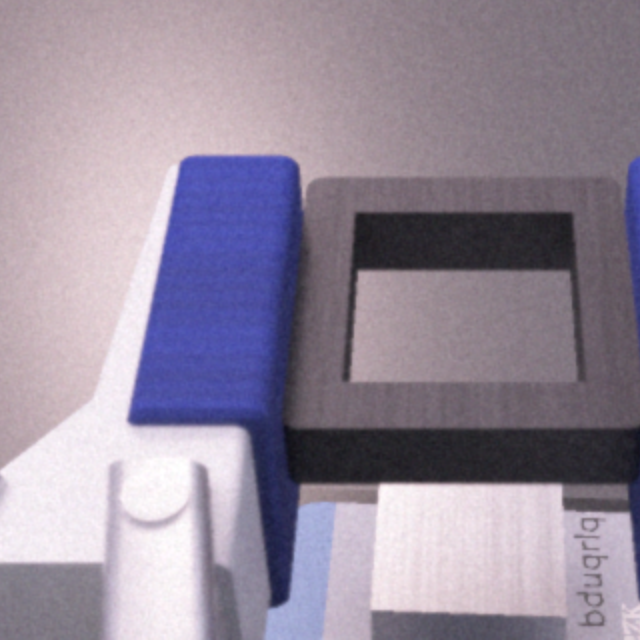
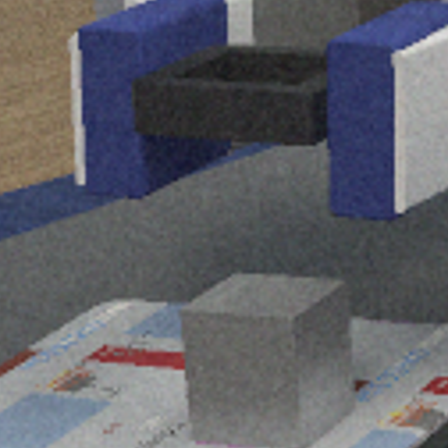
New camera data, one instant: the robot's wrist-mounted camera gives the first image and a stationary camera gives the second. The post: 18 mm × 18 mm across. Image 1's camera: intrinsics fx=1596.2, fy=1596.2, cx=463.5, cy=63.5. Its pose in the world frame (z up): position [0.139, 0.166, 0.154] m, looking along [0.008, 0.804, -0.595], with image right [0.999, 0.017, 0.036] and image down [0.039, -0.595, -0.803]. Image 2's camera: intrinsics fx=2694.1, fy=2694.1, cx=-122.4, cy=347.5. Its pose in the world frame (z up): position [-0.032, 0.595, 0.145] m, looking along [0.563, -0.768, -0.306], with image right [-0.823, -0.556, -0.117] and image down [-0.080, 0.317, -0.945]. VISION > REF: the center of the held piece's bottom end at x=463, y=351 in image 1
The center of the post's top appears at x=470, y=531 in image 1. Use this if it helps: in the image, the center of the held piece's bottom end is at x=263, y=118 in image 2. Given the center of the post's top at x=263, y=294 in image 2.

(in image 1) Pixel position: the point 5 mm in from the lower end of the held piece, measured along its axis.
x=463, y=311

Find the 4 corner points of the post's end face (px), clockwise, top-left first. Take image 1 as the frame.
x=382, y=454, x=560, y=460, x=566, y=616, x=370, y=609

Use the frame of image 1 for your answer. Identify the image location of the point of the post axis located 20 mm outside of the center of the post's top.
x=478, y=389

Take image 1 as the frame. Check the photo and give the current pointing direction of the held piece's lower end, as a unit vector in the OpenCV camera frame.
[0.00, 0.78, 0.62]

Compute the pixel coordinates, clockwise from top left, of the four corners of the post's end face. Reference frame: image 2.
x=179, y=309, x=236, y=272, x=347, y=280, x=293, y=318

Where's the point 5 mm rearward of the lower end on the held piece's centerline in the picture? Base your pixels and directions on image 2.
x=262, y=83

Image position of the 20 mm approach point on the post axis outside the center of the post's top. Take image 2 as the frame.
x=253, y=161

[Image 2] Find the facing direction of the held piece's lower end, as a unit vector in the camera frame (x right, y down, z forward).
[0.07, 0.95, 0.30]

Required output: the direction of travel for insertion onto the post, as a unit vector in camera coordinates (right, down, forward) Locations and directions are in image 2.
[0.12, 0.94, 0.31]

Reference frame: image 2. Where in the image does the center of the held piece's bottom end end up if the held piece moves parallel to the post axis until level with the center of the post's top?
x=277, y=293

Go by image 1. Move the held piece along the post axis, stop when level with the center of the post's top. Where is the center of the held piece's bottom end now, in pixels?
x=454, y=541

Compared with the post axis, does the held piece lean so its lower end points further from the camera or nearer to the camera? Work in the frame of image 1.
Further

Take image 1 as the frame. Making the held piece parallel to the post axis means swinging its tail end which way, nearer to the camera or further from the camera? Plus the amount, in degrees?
Further, 2.1 degrees

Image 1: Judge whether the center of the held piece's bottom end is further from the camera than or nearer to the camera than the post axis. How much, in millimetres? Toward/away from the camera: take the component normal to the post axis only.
Nearer, 1.3 mm

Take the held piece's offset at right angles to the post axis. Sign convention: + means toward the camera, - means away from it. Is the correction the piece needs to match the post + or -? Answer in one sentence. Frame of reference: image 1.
The correction is -.

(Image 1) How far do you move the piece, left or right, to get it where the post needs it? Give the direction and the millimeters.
1.5 mm right

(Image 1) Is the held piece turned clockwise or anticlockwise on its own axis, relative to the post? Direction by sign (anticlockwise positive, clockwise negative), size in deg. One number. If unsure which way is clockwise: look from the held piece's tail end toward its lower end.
+1.0

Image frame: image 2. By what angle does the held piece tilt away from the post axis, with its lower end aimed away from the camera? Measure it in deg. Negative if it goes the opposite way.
-0.9
